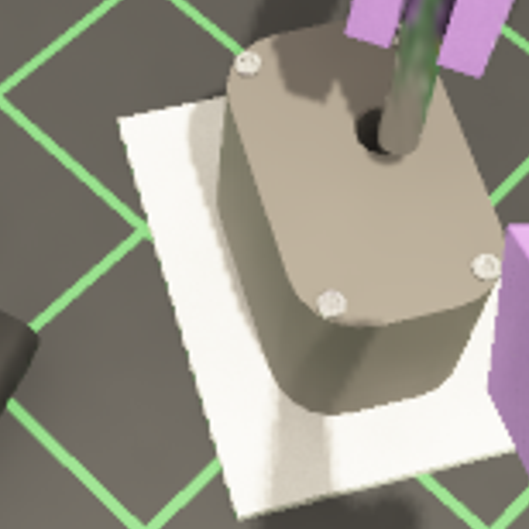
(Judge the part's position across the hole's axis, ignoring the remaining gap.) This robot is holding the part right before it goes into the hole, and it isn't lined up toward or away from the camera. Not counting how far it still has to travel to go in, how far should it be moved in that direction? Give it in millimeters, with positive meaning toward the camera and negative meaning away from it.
-5.8 mm
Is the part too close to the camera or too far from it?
Too close
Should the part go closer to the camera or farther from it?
Farther
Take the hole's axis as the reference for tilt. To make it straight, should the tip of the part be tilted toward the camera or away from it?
The tip should be tilted 3.4° away from the camera.
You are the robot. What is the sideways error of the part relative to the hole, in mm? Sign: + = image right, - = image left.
+3.0 mm
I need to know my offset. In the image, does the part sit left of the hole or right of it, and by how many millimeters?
Right of it, 3.0 mm
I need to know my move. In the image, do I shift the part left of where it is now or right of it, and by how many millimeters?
Left of it, 3.0 mm
